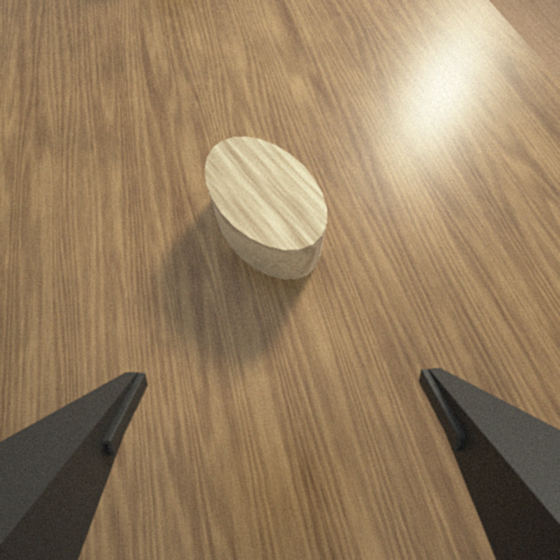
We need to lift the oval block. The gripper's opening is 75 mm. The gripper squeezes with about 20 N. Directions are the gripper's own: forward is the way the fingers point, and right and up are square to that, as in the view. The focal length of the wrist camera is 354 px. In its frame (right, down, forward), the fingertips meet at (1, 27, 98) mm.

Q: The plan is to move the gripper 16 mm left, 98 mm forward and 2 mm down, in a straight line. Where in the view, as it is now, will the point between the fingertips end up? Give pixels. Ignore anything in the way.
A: (250, 255)

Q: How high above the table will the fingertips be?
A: 58 mm

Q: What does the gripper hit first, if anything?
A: Nothing

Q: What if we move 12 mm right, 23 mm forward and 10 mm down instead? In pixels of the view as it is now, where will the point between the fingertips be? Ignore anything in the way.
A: (318, 354)

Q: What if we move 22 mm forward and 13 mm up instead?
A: (281, 297)

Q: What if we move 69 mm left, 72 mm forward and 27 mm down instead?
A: (142, 323)

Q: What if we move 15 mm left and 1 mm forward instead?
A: (229, 373)
